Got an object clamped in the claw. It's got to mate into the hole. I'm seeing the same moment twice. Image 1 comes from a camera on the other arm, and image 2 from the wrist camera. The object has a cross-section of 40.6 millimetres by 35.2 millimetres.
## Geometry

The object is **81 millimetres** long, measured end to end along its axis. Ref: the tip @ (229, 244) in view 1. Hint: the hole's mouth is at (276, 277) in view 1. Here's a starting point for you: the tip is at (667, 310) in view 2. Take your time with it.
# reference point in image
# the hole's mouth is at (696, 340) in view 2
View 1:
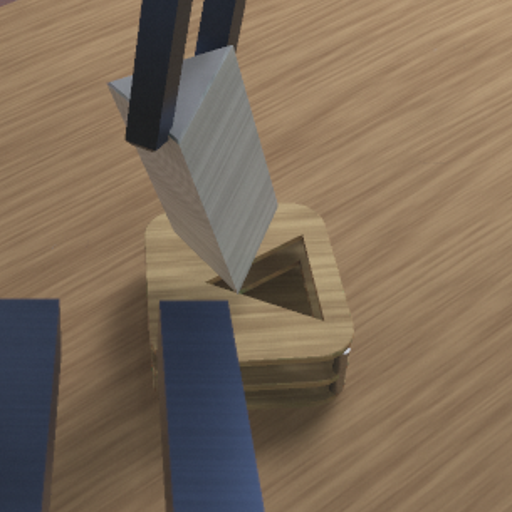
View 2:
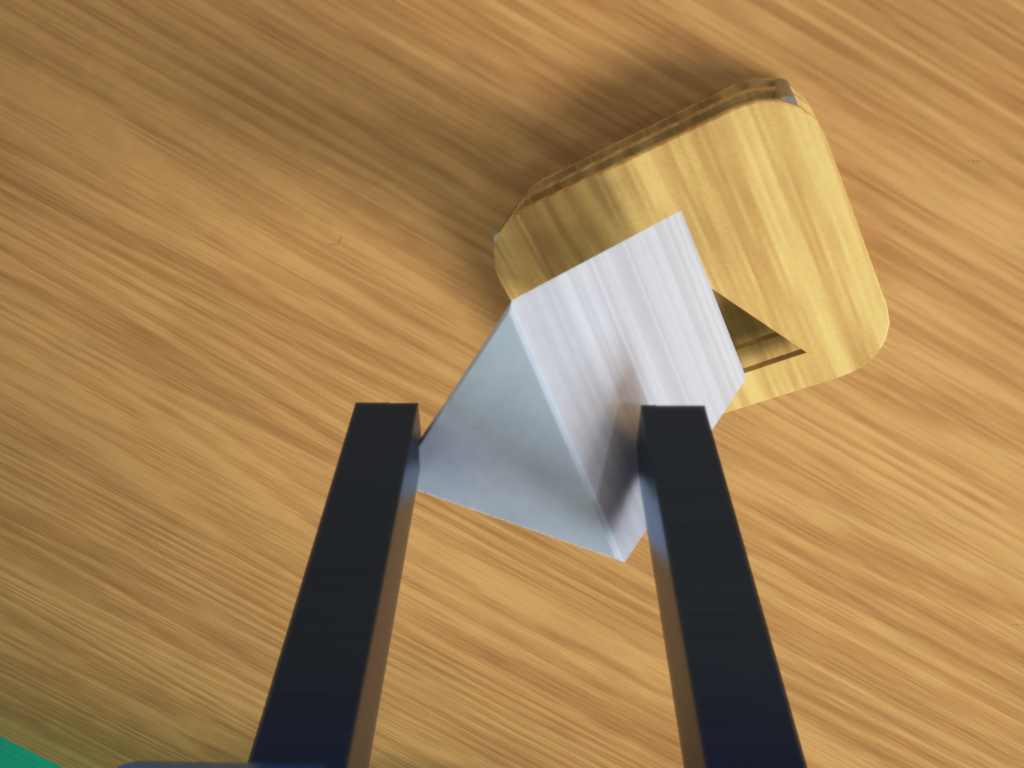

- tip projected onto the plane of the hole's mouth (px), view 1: (229, 279)
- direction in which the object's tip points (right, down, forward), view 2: [0.47, -0.34, 0.82]
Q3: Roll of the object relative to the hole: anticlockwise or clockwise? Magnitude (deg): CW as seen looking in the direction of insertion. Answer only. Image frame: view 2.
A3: 29.6 degrees clockwise
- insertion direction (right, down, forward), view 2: [0.22, -0.50, 0.84]
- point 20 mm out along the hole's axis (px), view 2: (694, 378)
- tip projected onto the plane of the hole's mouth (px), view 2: (671, 279)
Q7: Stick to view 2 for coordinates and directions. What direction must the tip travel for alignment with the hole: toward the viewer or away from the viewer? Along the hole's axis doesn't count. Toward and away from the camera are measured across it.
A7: away
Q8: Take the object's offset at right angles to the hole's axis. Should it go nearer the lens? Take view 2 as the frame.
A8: No
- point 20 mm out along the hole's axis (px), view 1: (279, 239)
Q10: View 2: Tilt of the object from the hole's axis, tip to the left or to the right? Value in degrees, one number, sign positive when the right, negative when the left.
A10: +14.8
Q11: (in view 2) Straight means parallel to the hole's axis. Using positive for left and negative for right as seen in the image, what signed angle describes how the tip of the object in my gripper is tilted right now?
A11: -14.8°
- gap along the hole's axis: 0.0186 m
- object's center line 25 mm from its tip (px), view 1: (214, 203)
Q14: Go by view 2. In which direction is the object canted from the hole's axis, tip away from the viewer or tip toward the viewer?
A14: away
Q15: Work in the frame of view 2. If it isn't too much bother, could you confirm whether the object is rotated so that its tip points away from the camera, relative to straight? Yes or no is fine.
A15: Yes
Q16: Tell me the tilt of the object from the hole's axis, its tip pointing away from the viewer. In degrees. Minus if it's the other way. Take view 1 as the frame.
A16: +11.8
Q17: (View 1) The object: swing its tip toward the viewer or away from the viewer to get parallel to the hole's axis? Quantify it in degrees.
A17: 11.8 degrees toward
